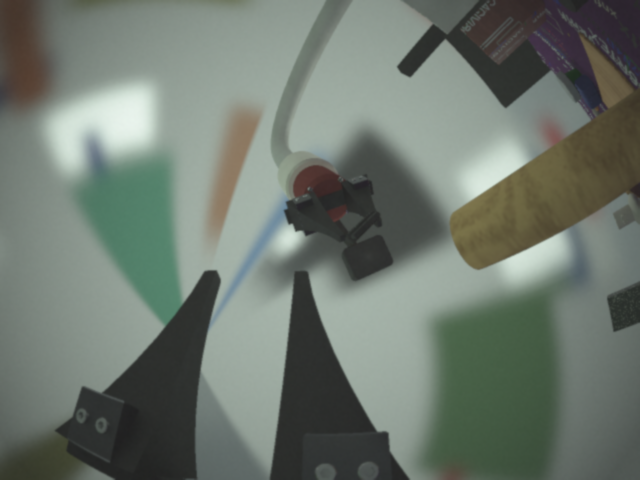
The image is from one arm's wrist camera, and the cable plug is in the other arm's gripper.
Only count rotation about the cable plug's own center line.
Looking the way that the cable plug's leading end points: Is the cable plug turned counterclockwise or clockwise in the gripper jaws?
clockwise
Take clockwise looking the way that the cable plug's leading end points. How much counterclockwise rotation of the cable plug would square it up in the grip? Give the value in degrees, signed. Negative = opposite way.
22
